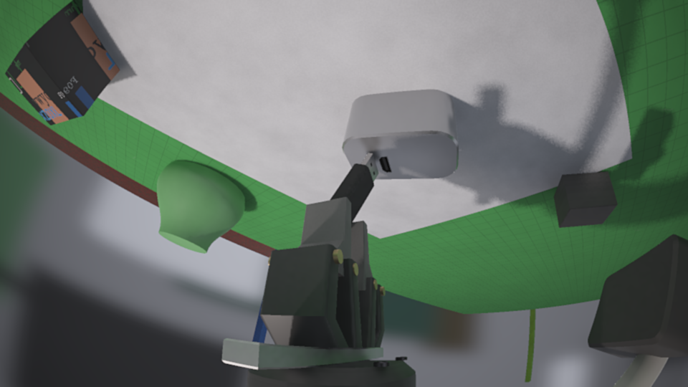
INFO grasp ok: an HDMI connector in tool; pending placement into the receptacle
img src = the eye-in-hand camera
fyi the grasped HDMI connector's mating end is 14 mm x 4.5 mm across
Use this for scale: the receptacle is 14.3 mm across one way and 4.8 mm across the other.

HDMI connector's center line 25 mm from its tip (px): x=349, y=198
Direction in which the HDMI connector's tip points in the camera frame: [0.48, -0.73, 0.48]
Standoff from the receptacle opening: 2.5 mm
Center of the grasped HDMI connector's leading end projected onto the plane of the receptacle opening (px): x=372, y=158
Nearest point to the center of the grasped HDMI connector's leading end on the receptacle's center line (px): x=384, y=168
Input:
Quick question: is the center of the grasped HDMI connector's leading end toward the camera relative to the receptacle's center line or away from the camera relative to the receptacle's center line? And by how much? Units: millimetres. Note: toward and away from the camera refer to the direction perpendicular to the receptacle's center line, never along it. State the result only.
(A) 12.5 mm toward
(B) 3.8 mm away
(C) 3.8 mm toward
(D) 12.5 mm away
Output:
C
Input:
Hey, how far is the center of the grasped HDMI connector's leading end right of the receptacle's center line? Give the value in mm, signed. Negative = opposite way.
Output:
-6.8
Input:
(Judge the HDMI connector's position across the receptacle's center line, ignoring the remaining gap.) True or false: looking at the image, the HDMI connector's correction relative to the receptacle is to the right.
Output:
True
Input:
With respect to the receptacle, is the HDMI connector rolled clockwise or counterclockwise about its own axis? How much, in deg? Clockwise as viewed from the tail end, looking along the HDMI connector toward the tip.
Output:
Counterclockwise, 3°
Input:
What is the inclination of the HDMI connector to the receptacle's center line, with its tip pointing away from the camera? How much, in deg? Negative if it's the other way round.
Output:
+5
